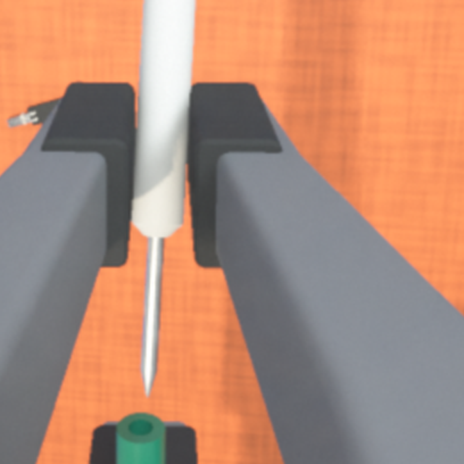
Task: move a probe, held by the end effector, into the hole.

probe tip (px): (147,396)
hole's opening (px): (140,427)
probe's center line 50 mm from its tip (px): (167,44)
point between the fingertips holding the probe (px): (161,134)
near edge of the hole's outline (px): (140,435)
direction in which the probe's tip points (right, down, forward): [-0.06, 1.00, -0.08]
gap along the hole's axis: 2.3 mm
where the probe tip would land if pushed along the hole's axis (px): (147,411)
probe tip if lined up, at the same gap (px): (140,412)
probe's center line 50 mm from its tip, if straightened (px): (147,50)

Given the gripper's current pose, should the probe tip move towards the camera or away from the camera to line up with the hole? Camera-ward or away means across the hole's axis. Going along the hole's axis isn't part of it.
towards

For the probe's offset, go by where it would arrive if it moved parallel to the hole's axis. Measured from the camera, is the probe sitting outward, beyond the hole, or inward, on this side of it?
Outward

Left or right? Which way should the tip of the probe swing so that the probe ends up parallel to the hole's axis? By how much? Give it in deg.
right, 3.3 deg

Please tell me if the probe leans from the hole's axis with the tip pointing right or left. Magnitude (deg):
left, 3.3 deg

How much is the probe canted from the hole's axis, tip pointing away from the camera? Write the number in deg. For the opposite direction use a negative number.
-16.2

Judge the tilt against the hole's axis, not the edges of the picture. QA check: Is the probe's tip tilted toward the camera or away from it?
The tip is tilted 16.2° toward the camera.

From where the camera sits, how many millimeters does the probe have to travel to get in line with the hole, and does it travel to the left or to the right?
1.0 mm, to the left
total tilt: 16.6 deg
